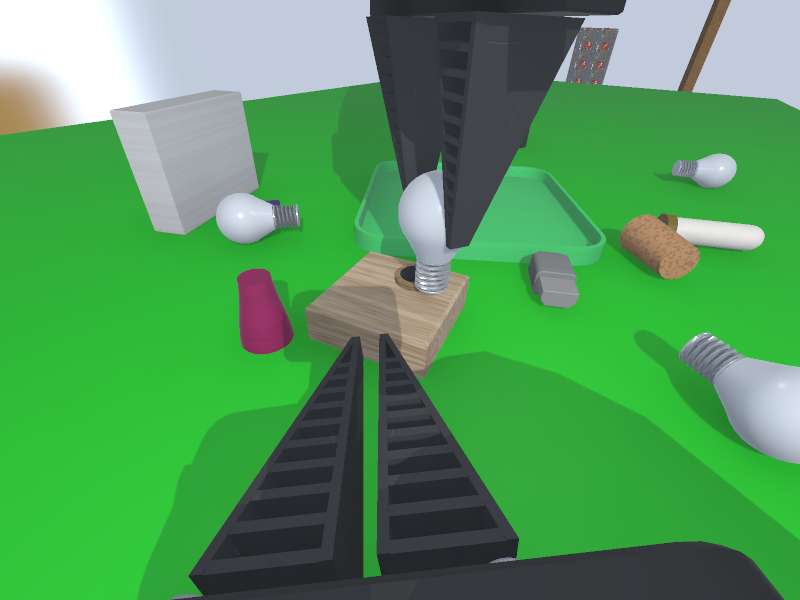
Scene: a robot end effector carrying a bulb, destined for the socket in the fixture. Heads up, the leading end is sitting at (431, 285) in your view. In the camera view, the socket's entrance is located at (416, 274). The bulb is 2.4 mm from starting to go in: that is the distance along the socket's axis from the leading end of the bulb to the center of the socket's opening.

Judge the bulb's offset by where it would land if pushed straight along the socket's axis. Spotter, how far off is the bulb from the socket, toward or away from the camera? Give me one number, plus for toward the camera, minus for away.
+11.8 mm

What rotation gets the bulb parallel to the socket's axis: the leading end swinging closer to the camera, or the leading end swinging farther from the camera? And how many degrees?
0°

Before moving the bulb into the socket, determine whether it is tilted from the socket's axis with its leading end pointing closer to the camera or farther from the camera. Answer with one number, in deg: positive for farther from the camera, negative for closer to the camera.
0

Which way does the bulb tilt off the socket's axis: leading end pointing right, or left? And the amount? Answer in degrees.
0°

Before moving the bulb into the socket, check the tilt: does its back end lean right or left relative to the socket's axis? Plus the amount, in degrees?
0°
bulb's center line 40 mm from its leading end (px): (440, 188)
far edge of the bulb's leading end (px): (431, 276)
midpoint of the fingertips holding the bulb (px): (435, 227)
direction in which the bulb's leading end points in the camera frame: [-0.03, 0.81, 0.58]
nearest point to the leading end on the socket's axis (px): (416, 269)
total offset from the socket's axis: 13.5 mm
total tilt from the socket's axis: 0°
